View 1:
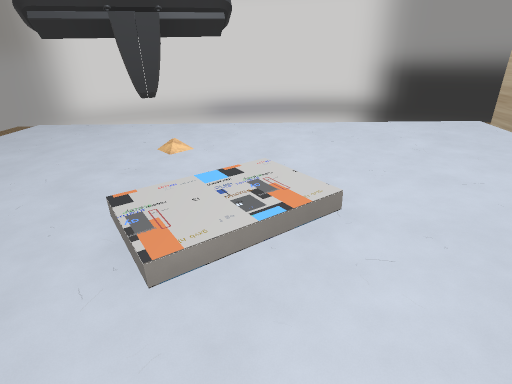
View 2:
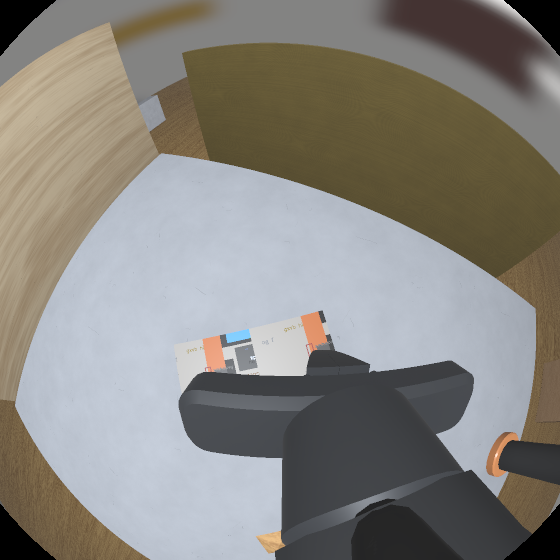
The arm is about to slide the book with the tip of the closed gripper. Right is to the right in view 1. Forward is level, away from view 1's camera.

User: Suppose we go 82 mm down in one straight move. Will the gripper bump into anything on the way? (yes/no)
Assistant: no
